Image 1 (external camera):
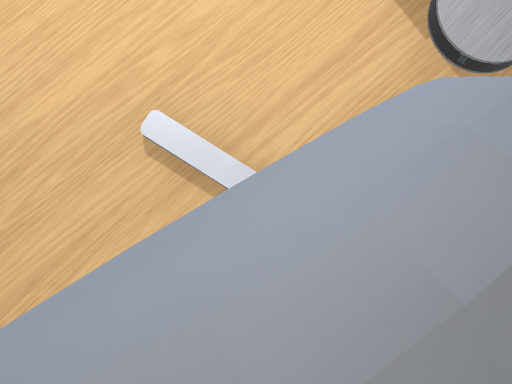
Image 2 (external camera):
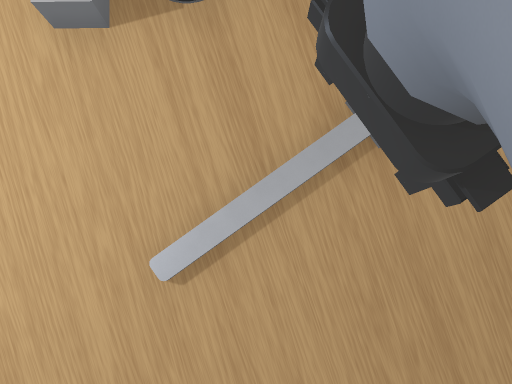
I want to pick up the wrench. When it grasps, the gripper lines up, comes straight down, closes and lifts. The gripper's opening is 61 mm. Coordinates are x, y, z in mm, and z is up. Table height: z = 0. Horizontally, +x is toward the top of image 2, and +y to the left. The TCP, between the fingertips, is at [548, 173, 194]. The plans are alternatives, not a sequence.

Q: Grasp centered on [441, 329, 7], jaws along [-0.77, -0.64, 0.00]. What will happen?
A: The fingers miss it, and close on air.

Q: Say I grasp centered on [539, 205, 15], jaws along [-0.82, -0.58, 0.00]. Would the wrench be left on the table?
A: Yes

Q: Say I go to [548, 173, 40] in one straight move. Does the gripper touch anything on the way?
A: No.

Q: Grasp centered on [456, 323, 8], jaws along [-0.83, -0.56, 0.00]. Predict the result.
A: It swings in the fingers, since they grip too far from its center of mass.
